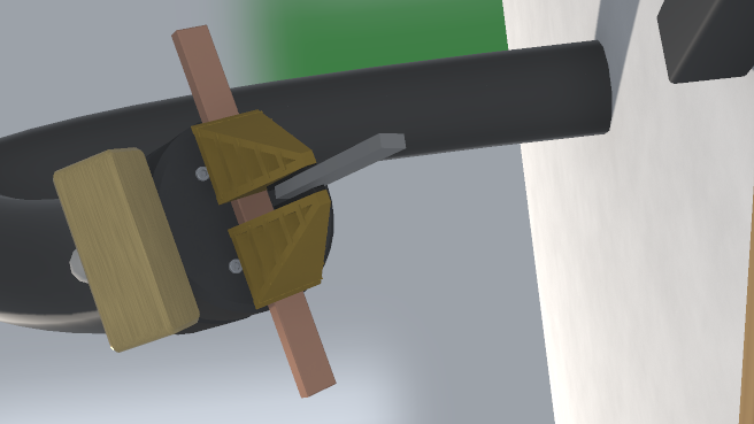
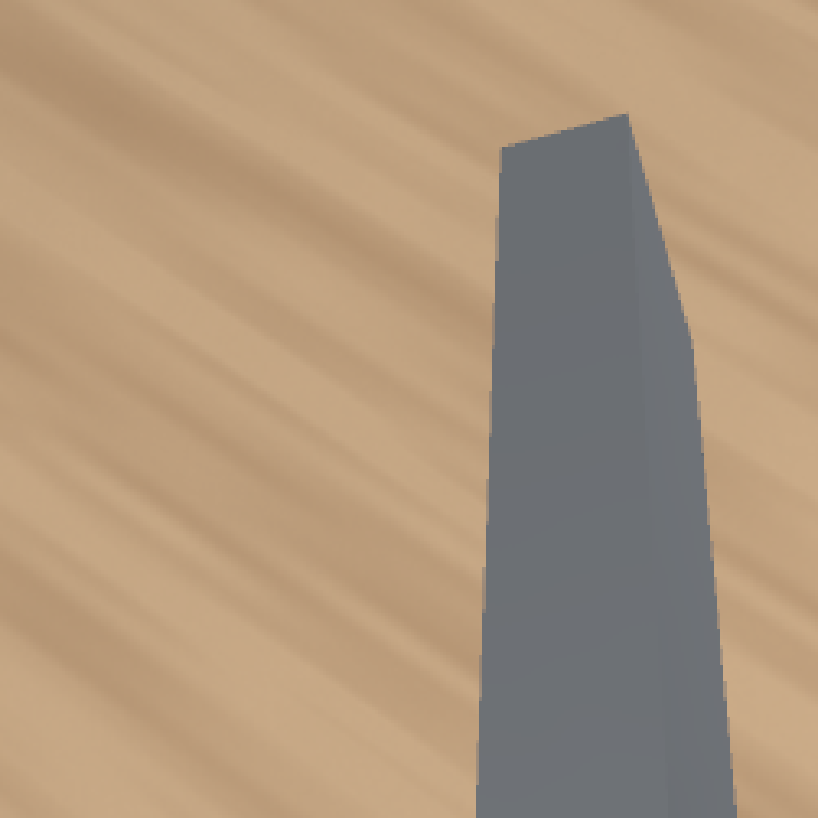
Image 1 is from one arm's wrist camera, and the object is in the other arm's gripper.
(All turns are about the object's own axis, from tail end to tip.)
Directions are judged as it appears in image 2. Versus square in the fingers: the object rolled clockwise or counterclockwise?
Counterclockwise
